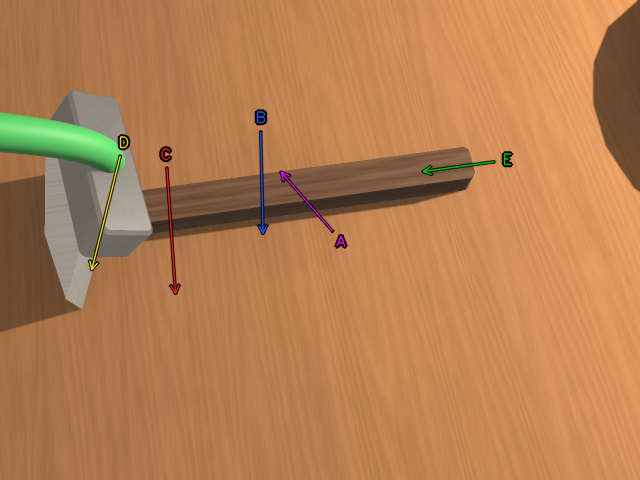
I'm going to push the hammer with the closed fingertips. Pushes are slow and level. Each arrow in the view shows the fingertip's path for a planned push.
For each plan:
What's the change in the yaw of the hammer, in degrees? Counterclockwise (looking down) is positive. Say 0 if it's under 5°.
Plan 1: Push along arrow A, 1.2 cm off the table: 14
